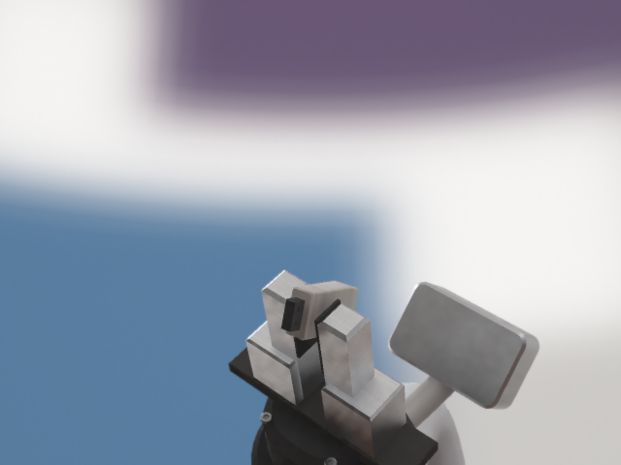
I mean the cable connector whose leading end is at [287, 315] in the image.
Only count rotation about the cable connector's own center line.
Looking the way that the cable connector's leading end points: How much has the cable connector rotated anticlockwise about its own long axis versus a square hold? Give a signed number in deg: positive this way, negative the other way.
-10

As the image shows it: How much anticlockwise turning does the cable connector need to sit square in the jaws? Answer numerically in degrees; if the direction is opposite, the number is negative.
-10
